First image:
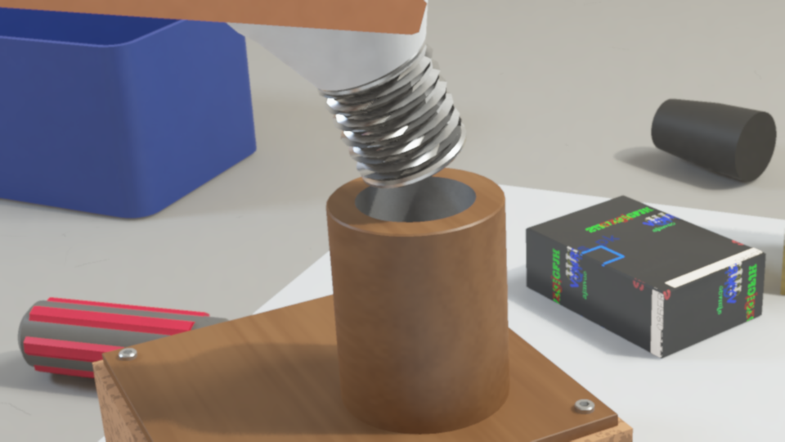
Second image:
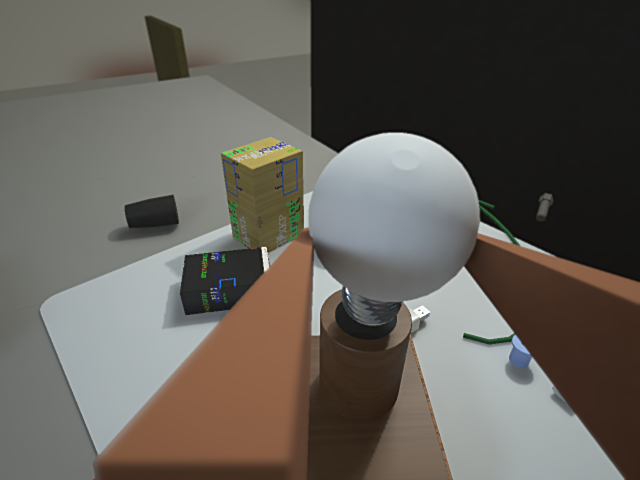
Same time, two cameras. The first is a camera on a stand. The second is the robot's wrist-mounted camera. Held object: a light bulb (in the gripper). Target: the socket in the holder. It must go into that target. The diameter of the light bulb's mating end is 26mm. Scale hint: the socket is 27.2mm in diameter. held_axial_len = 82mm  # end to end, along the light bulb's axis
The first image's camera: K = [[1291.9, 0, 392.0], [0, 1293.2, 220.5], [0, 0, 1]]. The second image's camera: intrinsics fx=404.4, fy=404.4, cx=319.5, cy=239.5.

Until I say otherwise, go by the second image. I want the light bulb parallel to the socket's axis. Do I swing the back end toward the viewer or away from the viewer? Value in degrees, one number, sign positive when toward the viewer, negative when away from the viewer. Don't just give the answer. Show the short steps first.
If it were straight, the light bulb would be seen about 47° from end-on
It's seen about 26° from end-on
Its back end leans 47 - 26 = 21° toward the viewer, so its leading end points away from the viewer
Final answer: -21
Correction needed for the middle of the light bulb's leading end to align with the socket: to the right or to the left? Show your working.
Leading end at (371, 298), socket at (365, 315)
Gap along the axis ≈ 10.5 mm
Pushed straight in, it lands at (369, 316)
Its miss has a component of 3.6 px to the right
Scale that way ≈ 2.31 px/mm
Offset = 3.6 / 2.31 = 1.6 mm
Final answer: Left
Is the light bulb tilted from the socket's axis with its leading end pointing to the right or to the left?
Left
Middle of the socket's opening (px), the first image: (415, 198)
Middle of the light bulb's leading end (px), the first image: (414, 156)
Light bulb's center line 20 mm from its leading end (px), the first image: (379, 79)
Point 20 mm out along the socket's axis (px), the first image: (410, 113)
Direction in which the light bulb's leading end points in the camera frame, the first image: [0.39, 0.79, 0.48]
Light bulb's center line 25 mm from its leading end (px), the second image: (378, 269)
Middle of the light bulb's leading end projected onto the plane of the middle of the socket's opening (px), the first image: (417, 200)
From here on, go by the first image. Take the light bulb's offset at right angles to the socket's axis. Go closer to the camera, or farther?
Farther.
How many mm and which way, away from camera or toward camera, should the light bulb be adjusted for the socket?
1.5 mm away from the camera.
